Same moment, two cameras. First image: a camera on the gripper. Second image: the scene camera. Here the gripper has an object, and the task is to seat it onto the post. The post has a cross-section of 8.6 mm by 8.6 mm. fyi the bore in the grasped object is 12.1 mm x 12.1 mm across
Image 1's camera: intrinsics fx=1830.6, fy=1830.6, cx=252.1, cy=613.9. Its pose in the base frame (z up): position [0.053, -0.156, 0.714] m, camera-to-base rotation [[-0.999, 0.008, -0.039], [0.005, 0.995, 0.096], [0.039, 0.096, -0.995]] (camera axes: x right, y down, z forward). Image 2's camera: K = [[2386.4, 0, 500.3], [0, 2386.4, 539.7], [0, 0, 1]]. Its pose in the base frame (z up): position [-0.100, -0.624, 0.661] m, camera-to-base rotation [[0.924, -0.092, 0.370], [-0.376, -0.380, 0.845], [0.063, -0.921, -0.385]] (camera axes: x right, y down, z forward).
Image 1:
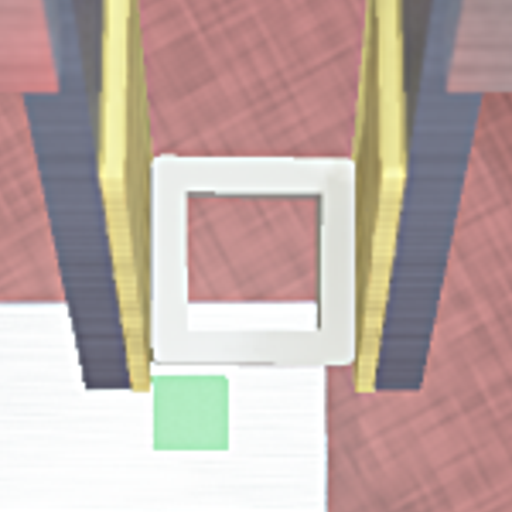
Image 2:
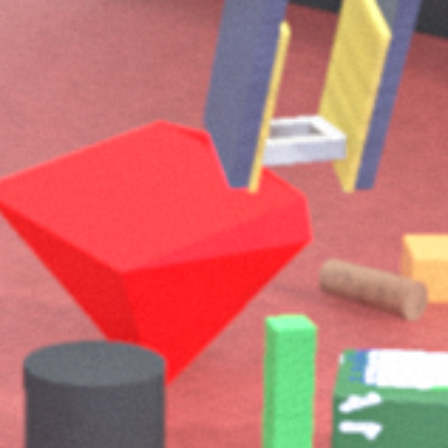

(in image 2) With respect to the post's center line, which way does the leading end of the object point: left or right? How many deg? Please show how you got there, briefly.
Leading end at (290, 151)
10 mm back along its center line: (289, 102)
If it were straight, that would be at (291, 102)
The difference has a component of 2.6 px left
At about 5.02 px/mm, that's 2.6 / 5.02 = 0.5 mm
Its tail end leans asin(0.5 / 10) = 3° that way, so its leading end points right
=> 3° right
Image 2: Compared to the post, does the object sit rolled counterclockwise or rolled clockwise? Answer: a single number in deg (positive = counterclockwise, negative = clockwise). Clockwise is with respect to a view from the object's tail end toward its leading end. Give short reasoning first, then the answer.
Across its leading end, its midline runs from (246, 155) to (333, 148)
Matched to the post, that would run from (246, 155) to (333, 148)
So it's rolled about 0°
=> 0
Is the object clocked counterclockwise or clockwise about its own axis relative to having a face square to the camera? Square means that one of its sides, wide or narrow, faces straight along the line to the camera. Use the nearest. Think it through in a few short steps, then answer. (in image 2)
Across its leading end, its midline runs from (246, 155) to (333, 148)
Square to the camera, that would run from (245, 152) to (335, 151)
So it's rolled about 17° counterclockwise
=> Counterclockwise
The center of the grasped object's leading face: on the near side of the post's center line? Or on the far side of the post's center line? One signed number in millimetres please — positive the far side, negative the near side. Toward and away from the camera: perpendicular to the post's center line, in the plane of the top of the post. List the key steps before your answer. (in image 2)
Leading end at (290, 151), post at (290, 322)
Gap along the axis ≈ 40.4 mm
Pushed straight on, it lands at (284, 342)
Its miss has a component of 20.2 px to the near side
Scale that way ≈ 1.47 px/mm
Offset = 20.2 / 1.47 = 13.7 mm
=> -13.7
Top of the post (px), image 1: (190, 412)
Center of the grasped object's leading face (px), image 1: (249, 265)
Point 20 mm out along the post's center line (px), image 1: (191, 410)
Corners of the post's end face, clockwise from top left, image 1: (151, 374), (227, 374), (228, 450), (152, 450)
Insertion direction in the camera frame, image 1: [-0.04, -0.10, 0.99]
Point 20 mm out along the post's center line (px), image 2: (293, 231)
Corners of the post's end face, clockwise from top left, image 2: (265, 317), (303, 315), (316, 327), (277, 330)
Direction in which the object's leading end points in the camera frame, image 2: [-0.01, 0.91, 0.41]
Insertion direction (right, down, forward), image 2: [-0.06, 0.92, 0.39]
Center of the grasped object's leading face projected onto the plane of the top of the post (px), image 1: (236, 299)
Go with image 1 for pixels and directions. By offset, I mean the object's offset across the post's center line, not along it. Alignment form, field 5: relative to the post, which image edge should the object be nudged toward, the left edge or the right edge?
Left edge
